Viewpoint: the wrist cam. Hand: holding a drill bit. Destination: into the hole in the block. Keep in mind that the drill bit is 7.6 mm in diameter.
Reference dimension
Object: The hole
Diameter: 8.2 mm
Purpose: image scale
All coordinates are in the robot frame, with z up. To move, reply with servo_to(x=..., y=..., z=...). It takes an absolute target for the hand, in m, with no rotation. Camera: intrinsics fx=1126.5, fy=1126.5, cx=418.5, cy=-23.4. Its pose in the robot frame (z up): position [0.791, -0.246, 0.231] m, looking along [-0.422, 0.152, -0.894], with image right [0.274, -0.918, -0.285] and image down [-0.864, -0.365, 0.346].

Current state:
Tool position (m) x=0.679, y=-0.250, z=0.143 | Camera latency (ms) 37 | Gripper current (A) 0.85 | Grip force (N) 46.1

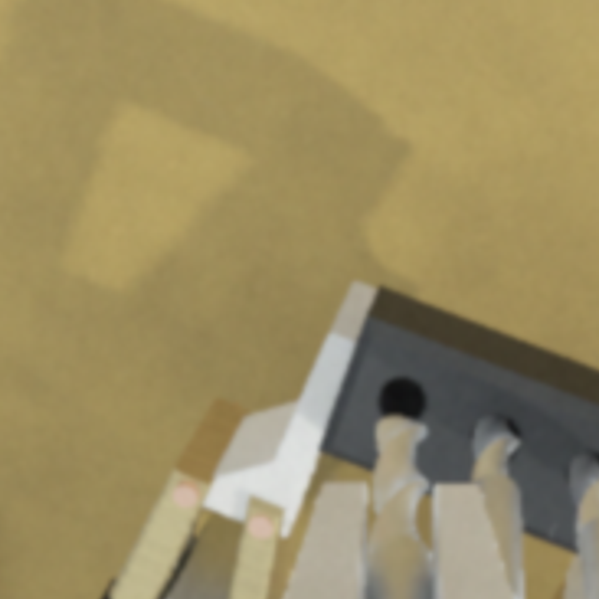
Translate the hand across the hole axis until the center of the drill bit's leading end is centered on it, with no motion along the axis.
servo_to(x=0.676, y=-0.249, z=0.145)
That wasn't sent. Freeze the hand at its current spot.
servo_to(x=0.679, y=-0.250, z=0.143)
